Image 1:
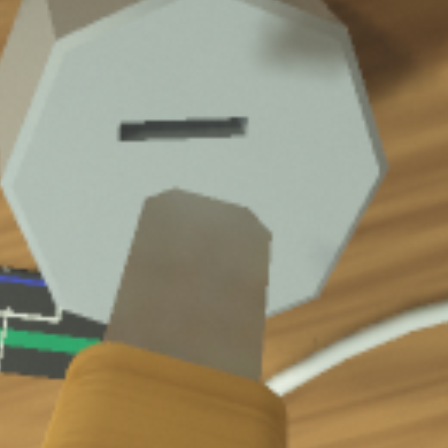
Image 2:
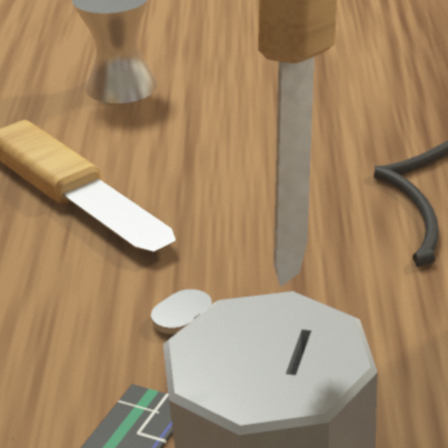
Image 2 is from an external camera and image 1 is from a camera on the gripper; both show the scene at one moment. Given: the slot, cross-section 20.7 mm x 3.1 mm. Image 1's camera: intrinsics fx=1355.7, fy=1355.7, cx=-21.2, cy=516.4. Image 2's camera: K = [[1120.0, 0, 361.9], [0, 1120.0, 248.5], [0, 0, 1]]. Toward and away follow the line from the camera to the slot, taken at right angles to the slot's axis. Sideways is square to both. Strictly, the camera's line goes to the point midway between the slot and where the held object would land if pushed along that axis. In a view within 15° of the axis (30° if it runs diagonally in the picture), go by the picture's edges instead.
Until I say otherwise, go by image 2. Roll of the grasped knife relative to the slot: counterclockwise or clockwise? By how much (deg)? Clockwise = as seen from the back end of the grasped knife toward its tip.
clockwise, 14°

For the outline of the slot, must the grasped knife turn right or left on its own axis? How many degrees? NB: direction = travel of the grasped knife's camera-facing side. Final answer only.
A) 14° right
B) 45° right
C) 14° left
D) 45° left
A
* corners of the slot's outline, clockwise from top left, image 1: [119, 122], [247, 117], [246, 136], [119, 141]
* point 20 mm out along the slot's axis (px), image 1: [201, 171]
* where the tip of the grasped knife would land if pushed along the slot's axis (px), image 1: [185, 140]
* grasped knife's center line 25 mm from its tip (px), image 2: [292, 195]

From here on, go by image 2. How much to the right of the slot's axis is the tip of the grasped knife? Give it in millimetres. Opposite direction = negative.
-2

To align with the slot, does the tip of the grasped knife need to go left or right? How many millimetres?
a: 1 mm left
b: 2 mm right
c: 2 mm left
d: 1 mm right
b
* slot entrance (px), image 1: [183, 129]
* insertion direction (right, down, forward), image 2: [-0.01, 0.82, 0.58]

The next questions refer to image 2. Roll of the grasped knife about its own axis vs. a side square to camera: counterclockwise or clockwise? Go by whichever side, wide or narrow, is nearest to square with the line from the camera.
clockwise
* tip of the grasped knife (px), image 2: [290, 279]

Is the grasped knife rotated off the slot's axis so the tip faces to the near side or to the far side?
near side

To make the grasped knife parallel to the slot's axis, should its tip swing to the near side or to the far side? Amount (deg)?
far side, 12°

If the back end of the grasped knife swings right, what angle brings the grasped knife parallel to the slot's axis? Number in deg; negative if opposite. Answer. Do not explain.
-3
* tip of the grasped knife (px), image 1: [210, 199]
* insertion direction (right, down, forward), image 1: [-0.01, -0.55, 0.83]
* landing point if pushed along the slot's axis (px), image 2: [292, 352]
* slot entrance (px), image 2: [298, 351]
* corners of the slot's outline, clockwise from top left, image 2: [301, 329], [311, 330], [295, 375], [285, 374]
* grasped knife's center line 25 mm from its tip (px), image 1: [198, 266]
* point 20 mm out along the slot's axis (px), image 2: [297, 297]
